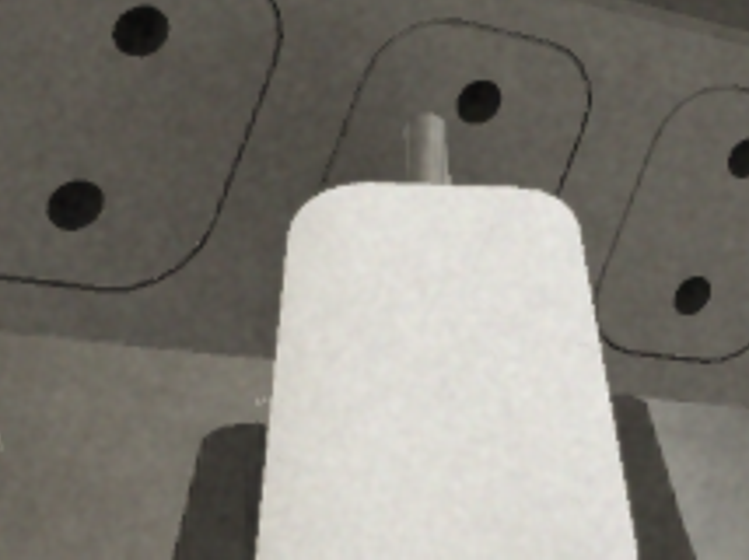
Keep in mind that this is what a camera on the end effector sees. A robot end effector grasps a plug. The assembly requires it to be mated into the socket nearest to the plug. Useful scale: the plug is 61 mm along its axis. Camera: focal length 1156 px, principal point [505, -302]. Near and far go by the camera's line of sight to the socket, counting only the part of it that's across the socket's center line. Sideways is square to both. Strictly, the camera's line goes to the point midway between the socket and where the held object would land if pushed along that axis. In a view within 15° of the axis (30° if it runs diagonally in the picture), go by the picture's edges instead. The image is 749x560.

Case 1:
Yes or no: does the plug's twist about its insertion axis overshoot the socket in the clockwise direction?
No

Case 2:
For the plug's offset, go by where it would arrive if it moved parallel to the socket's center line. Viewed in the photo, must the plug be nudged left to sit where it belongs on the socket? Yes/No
No

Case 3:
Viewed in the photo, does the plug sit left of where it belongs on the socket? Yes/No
Yes

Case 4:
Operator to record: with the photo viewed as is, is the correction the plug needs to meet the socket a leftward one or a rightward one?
Rightward

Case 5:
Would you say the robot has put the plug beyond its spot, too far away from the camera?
No

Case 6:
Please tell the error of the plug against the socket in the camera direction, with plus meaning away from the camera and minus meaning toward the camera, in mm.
-4 mm

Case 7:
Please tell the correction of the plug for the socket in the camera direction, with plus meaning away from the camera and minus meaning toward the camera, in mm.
+4 mm

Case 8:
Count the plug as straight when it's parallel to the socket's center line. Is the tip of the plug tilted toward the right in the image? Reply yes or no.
yes

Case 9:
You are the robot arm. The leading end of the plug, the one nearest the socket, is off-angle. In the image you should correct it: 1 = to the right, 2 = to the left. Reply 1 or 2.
2

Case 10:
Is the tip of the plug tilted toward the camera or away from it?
toward

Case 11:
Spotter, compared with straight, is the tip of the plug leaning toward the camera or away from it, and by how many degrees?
Toward the camera, 7°

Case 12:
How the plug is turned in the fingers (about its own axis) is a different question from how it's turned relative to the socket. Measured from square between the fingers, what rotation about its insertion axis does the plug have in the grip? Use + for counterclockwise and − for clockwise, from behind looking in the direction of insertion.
-7°
